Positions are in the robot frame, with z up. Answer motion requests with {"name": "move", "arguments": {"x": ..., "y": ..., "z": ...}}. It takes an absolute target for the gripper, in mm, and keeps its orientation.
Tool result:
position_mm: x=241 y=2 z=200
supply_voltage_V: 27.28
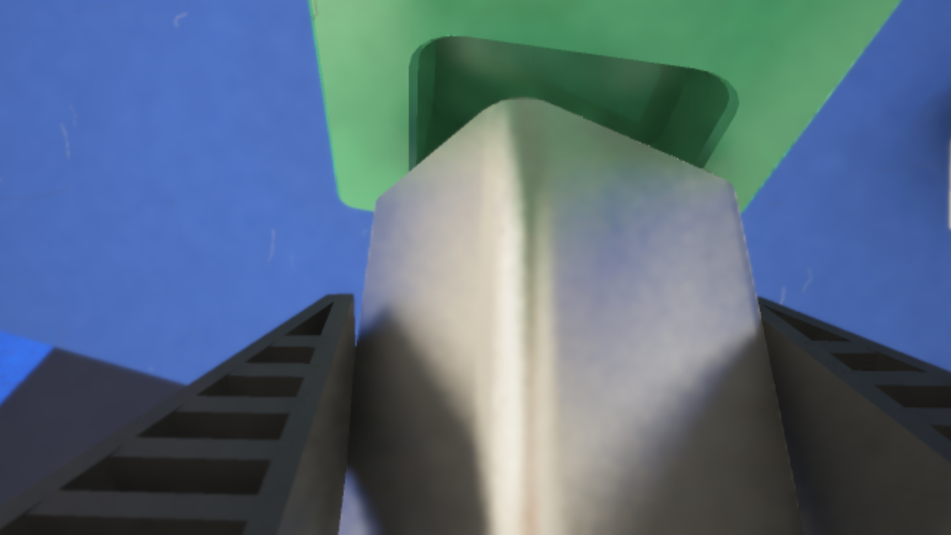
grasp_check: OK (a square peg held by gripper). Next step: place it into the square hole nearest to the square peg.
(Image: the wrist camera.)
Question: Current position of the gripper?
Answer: x=241 y=2 z=200
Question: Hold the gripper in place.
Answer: {"name": "move", "arguments": {"x": 241, "y": 2, "z": 200}}
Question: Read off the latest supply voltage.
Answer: 27.28 V
